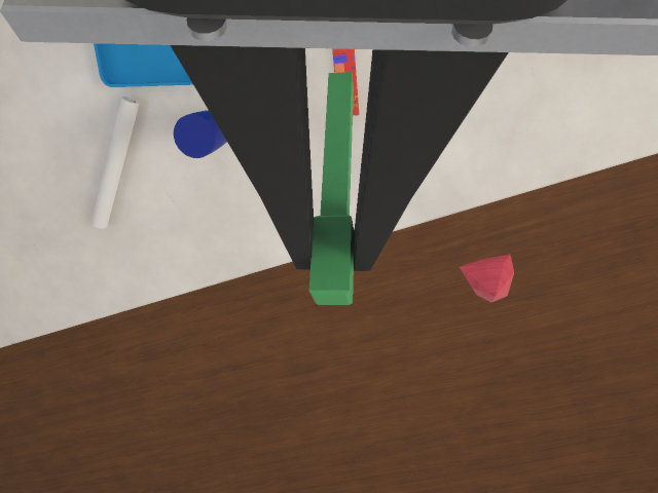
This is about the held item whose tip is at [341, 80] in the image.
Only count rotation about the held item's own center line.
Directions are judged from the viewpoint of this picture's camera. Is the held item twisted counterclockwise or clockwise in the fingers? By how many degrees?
7° counterclockwise
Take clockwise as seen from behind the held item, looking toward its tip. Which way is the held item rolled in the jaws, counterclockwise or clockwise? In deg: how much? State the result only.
7° counterclockwise
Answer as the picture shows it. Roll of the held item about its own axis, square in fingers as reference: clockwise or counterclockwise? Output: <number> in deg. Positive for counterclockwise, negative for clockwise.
+7
